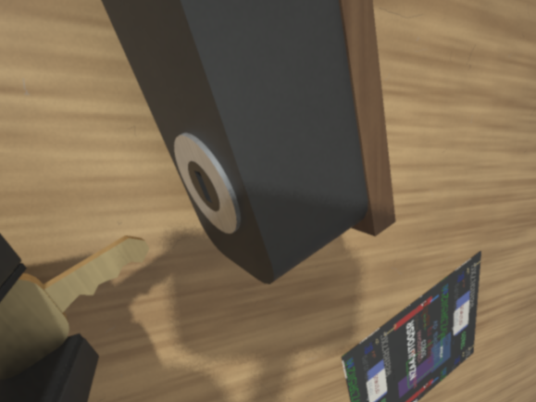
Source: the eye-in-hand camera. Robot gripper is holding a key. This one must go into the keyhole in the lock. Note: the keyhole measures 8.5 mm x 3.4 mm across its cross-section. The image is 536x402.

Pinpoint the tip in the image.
[145, 243]

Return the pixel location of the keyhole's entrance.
[203, 186]

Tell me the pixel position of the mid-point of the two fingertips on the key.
[20, 313]

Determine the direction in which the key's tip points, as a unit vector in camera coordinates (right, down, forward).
[0.81, -0.52, 0.26]

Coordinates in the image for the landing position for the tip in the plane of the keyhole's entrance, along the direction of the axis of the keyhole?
[210, 204]

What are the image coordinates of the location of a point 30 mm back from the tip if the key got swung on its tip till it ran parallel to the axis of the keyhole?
[26, 314]

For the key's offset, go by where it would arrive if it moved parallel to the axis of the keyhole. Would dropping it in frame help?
No

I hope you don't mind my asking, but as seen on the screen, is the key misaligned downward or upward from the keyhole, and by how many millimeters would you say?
Downward, 5 mm

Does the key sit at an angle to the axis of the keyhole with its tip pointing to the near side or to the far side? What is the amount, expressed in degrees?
far side, 3°

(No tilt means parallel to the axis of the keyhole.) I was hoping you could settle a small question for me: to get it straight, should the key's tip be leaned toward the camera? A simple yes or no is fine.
Yes

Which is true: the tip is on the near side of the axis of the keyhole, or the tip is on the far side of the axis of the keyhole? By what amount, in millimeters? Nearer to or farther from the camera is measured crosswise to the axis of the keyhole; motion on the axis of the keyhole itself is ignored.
far side, 2 mm

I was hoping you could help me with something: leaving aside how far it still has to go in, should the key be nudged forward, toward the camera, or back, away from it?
forward

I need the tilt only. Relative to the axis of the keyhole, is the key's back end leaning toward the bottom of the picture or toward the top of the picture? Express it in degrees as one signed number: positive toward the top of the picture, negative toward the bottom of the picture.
-1
